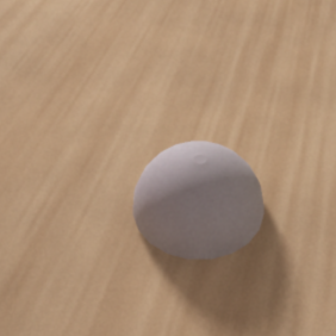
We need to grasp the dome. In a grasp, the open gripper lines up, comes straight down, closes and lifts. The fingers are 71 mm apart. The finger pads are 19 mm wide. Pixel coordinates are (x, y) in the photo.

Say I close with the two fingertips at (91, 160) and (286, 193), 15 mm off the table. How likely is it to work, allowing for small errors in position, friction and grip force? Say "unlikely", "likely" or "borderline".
borderline
